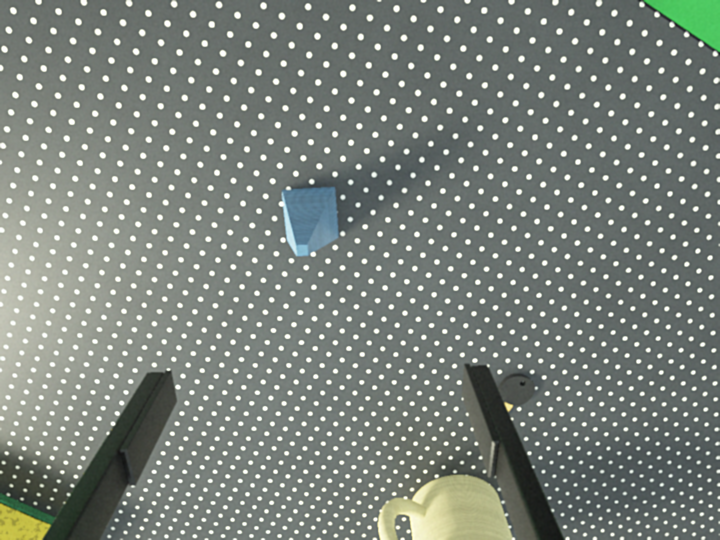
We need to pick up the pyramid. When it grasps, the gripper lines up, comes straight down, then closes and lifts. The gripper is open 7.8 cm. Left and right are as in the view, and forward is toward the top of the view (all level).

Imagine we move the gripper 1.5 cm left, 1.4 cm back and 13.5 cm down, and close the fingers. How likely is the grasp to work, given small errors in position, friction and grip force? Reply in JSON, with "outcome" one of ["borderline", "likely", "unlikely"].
{"outcome": "borderline"}

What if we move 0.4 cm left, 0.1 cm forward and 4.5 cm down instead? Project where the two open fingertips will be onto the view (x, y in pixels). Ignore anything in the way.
[202, 304] and [424, 300]

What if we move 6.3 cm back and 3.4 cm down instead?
[227, 467] and [431, 462]

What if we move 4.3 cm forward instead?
[148, 234] and [477, 228]

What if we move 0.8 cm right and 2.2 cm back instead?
[212, 446] and [482, 440]
